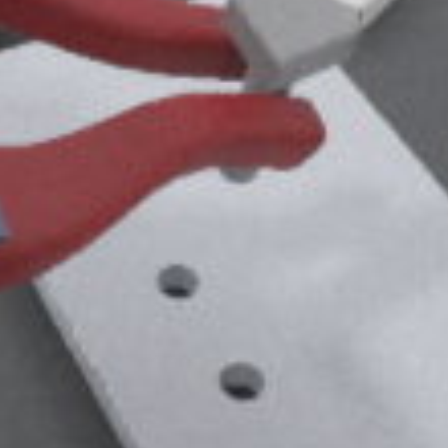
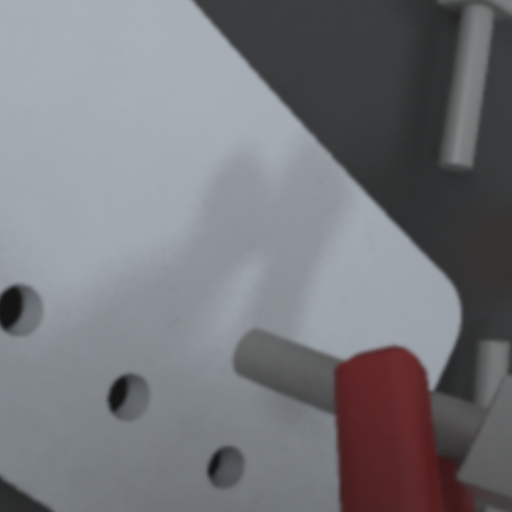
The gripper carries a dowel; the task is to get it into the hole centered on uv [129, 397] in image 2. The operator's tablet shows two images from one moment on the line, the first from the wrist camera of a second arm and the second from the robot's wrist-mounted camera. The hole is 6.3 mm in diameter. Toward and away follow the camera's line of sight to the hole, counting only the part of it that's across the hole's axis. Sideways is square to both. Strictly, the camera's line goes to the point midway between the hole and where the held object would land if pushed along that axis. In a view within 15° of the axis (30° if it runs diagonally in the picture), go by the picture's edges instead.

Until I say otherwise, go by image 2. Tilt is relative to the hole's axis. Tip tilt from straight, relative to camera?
13° toward the camera.

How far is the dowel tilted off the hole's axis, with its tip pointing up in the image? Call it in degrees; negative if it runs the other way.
9

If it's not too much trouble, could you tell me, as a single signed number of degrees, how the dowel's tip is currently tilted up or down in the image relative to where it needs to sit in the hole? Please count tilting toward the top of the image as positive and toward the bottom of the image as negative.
+9°

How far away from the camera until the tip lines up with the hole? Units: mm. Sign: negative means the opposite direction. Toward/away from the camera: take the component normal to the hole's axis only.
-1.0

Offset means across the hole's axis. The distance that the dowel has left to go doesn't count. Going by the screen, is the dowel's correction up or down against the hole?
The correction is down on the screen.
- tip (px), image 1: (238, 164)
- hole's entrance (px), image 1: (177, 281)
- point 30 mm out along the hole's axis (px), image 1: (195, 133)
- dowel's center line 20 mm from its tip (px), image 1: (266, 89)
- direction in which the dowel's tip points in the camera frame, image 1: [-0.10, 0.47, 0.88]
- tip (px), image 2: (251, 352)
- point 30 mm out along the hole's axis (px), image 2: (296, 447)
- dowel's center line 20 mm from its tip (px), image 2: (402, 411)
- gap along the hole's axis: 18.7 mm
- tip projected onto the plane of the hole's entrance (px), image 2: (154, 331)
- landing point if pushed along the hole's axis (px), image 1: (224, 252)
